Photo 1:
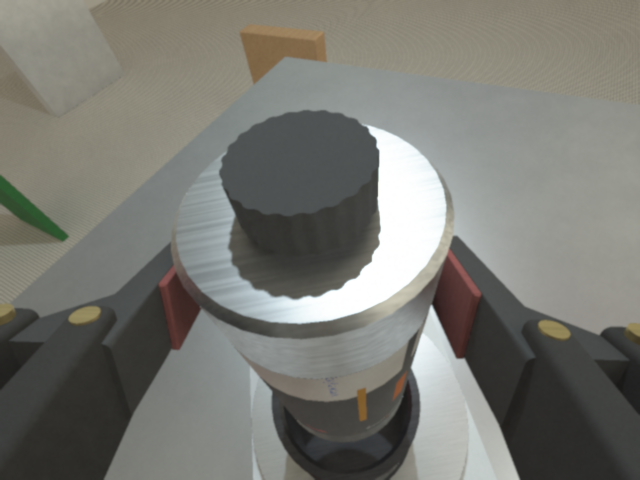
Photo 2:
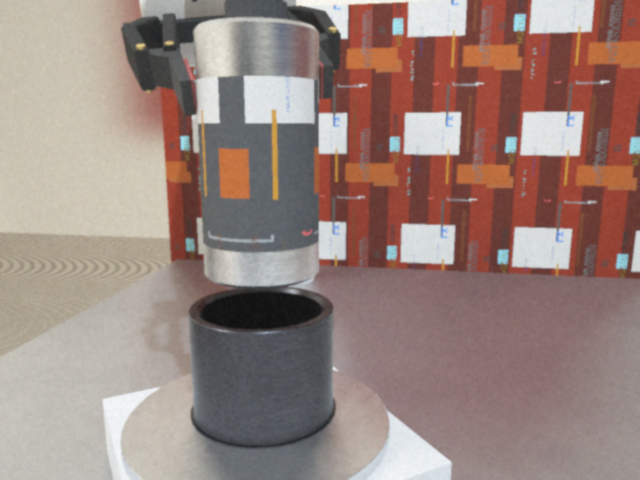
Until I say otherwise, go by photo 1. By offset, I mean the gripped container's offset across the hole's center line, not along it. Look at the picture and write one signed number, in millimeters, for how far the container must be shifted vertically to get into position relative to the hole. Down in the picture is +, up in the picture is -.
+5.5 mm
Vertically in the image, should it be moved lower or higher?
Lower
